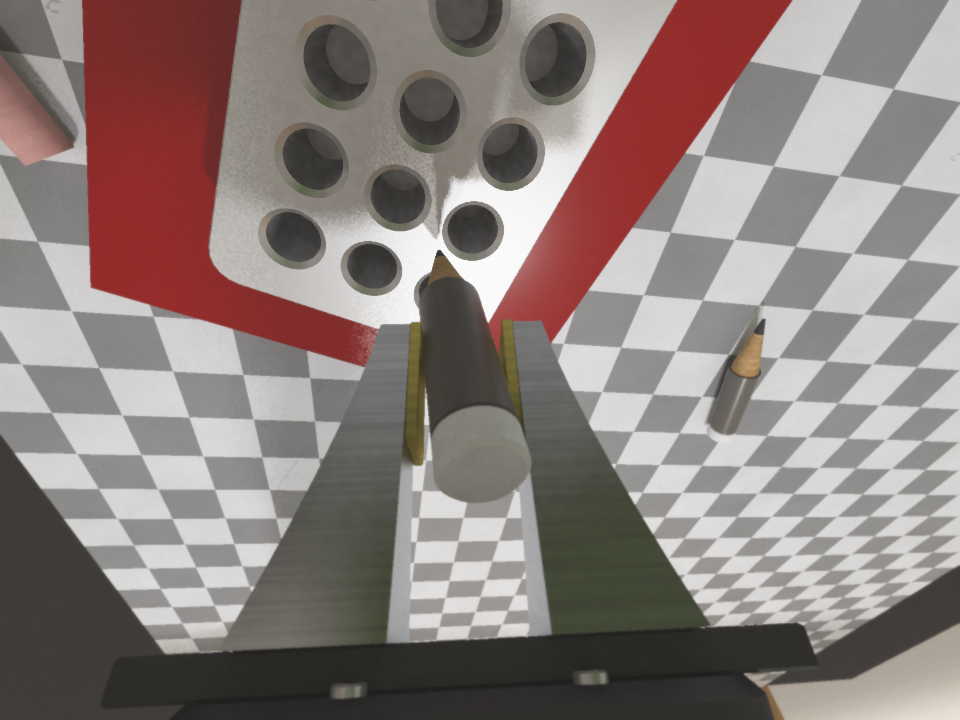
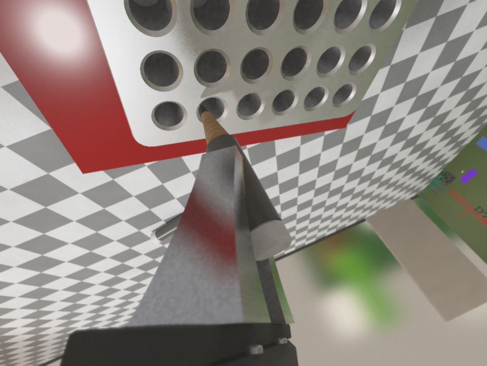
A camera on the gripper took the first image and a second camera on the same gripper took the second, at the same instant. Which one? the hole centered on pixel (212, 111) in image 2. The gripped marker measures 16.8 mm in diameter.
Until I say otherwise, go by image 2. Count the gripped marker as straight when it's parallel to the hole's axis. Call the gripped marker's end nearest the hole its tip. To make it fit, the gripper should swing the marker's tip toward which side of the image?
Right

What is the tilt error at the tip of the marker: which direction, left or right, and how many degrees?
Left, 2°

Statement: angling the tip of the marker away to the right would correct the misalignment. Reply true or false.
true

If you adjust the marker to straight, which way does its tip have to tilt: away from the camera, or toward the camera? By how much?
Away from the camera, 3 degrees

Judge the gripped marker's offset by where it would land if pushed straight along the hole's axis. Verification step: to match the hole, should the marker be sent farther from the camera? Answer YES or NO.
YES

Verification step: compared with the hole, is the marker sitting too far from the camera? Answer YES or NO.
NO

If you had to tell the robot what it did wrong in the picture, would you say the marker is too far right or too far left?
I'd say it's too far left.

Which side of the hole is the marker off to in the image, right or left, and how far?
Left, 4.9 mm
